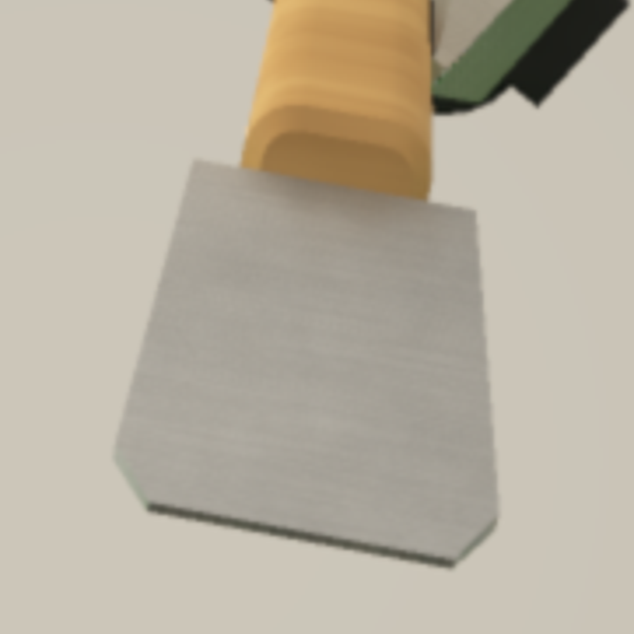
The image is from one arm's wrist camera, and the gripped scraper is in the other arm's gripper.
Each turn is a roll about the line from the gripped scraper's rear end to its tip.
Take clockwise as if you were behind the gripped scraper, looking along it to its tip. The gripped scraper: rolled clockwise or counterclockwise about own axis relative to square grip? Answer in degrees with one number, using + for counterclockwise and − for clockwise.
-29
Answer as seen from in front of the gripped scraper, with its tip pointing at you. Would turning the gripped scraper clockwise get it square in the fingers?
yes
